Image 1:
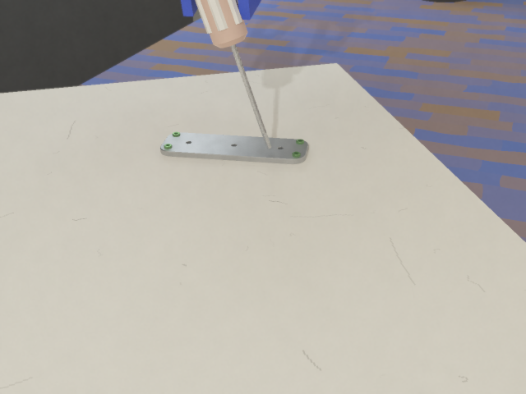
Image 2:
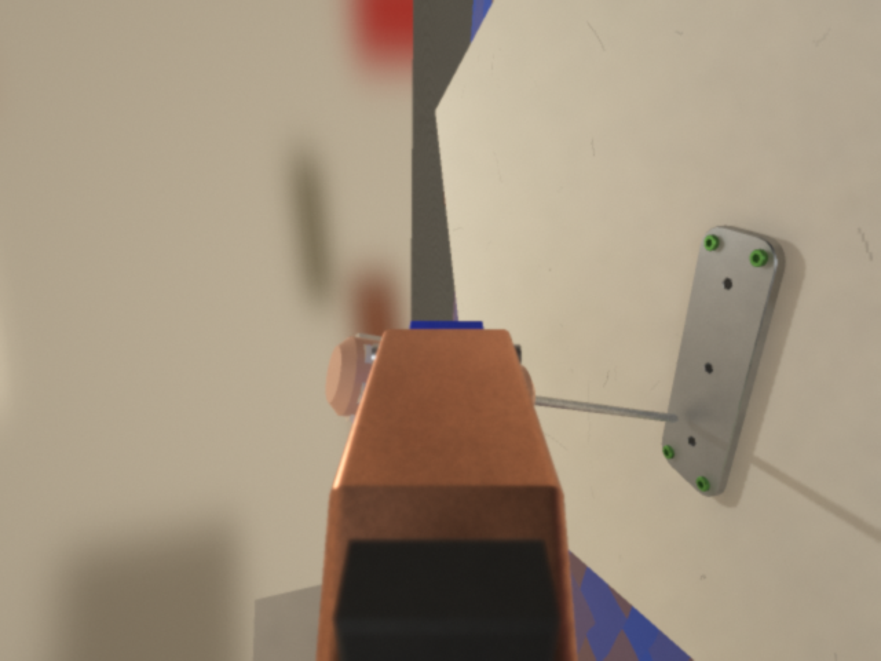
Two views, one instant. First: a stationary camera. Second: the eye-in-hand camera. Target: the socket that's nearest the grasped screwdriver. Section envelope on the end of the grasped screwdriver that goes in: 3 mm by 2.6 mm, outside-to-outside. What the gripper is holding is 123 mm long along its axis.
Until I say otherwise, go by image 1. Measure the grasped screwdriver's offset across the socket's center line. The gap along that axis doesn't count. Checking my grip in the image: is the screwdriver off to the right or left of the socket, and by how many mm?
Left, 7 mm
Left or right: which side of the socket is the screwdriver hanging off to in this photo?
left
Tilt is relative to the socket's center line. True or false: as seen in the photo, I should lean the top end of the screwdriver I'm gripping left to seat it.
False
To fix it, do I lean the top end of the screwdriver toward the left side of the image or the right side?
Right side
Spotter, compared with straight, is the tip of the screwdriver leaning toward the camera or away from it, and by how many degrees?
Toward the camera, 6.8°
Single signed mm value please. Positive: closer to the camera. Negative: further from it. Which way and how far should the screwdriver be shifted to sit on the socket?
-6
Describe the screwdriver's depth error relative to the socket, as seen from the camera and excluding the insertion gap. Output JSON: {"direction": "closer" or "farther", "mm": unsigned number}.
{"direction": "closer", "mm": 6}
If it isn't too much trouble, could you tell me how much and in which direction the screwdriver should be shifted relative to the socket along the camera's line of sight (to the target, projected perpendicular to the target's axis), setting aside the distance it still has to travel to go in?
6 mm away from the camera
